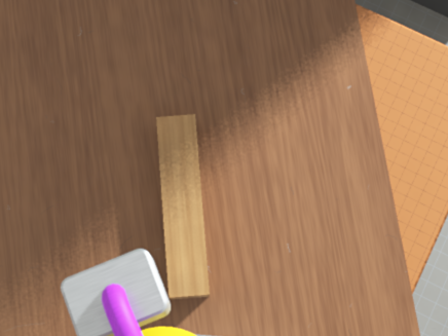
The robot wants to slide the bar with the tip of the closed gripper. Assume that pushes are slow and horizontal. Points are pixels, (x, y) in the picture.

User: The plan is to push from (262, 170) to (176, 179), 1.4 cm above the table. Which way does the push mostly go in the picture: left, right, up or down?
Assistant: left

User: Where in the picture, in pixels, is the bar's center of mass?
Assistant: (182, 206)

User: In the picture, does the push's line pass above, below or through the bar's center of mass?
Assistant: Above it

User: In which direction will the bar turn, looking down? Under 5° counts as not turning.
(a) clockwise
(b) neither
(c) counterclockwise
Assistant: c
